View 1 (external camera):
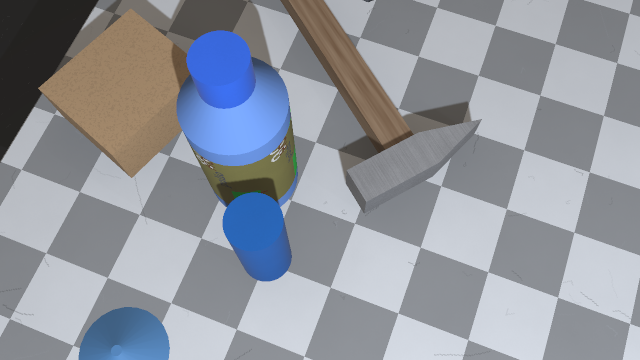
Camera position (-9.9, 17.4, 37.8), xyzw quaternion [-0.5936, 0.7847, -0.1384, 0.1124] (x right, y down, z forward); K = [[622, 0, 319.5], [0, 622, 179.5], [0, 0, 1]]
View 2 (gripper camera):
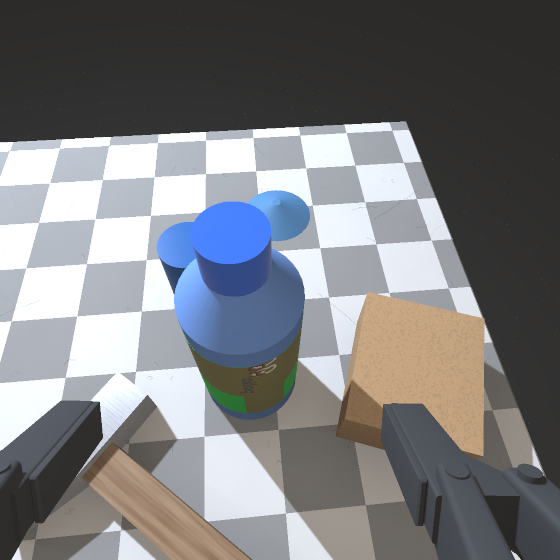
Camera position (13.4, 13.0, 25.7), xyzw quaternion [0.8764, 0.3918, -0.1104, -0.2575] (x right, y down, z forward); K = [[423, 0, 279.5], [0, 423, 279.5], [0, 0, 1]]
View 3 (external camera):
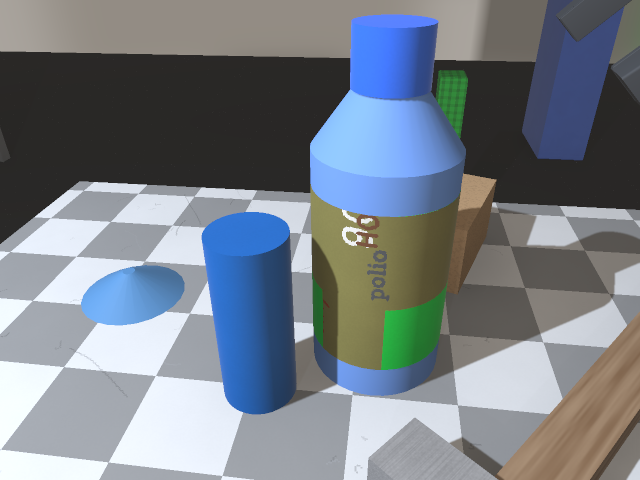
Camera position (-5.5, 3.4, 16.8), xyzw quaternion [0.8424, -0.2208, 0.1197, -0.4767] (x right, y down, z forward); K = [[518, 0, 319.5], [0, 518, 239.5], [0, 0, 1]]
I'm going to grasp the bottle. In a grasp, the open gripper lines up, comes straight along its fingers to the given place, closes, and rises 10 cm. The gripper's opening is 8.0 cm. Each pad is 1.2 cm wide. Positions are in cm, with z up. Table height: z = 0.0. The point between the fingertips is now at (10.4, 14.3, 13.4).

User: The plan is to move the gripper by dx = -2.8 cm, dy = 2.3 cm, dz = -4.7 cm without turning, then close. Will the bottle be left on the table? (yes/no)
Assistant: yes
